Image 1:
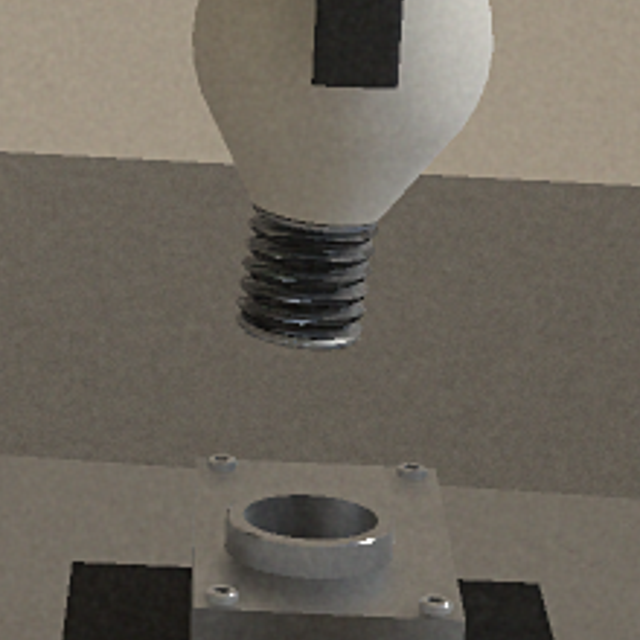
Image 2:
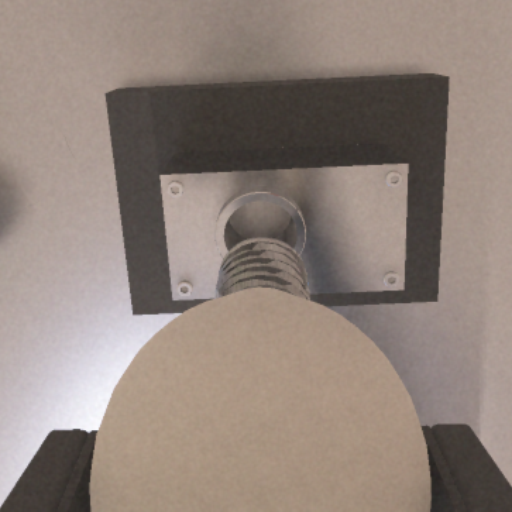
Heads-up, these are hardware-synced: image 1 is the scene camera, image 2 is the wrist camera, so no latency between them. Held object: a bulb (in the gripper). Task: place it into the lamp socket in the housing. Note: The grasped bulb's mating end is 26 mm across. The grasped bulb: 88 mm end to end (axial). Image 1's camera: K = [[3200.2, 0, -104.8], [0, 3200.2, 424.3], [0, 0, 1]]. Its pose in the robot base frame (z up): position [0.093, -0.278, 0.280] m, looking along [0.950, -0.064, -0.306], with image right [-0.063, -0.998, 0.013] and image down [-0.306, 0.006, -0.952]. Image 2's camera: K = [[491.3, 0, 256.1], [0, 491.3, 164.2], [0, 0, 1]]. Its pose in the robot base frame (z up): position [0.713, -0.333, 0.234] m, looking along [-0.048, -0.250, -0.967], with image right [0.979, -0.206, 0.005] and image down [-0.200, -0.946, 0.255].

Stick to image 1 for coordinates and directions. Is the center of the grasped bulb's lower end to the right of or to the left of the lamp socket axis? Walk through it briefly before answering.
Leading end at [297, 330], lamp socket at [310, 516]
Gap along the axis ≈ 39.2 mm
Pushed straight in, it lands at [287, 515]
Its miss has a component of 23.2 px to the left
Scale that way ≈ 4.95 px/mm
Offset = 23.2 / 4.95 = 4.7 mm
So: Left
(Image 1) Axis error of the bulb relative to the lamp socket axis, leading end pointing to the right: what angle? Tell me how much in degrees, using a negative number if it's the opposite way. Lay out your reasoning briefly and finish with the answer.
Leading end at [297, 330]
30 mm back along its center line: [319, 186]
If it were straight, that would be at [305, 184]
The difference has a component of 14.4 px to the right
At about 5.12 px/mm, that's 14.4 / 5.12 = 2.8 mm
Its back end leans asin(2.8 / 30) = 5° that way, so its leading end points to the left
So: -5
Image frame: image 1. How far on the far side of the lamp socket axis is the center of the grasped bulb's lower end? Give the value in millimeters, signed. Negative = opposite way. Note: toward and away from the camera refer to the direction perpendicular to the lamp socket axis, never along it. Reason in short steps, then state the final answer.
Image 1: leading end at [297, 330], lamp socket at [310, 516]
Image 2: leading end at [262, 273], lamp socket at [260, 235]
Let g be the gap along the axis, d the offset away from image 1's camera, and s the offset to the right in image 1
s ≈ -4.7 mm
In image 1 it looks 37.0 mm out along the axis: 0.94 g + 0.33 d = 37.0
In image 2 it looks 0.2 mm across the axis (right is positive): 1.0 d - 0.02 s = 0.2
Solving: g = 39.3 mm, d = 0.1 mm
So: 0.1
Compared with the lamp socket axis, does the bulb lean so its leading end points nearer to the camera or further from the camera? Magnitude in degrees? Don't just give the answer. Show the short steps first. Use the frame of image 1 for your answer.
If it were straight, the bulb would be seen about 74° from end-on
It's seen about 73° from end-on
Its back end leans 74 - 73 = 1° nearer to the camera, so its leading end points further from the camera
So: Further, 1°
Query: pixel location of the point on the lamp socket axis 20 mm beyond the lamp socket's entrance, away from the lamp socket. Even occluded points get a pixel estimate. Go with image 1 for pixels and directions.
[315, 423]
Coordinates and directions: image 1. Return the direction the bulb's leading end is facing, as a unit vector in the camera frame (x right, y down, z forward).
[-0.10, 0.94, 0.34]
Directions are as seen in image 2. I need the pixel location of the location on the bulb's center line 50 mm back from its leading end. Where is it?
[260, 414]
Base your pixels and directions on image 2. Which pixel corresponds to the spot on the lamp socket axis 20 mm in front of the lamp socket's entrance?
[261, 259]
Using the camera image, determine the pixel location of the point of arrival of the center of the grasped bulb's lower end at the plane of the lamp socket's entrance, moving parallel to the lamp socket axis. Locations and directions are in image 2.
[260, 223]
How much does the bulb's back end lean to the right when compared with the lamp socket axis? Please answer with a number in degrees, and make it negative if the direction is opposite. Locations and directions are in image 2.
-1
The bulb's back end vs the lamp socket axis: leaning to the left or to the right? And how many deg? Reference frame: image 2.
Left, 1°
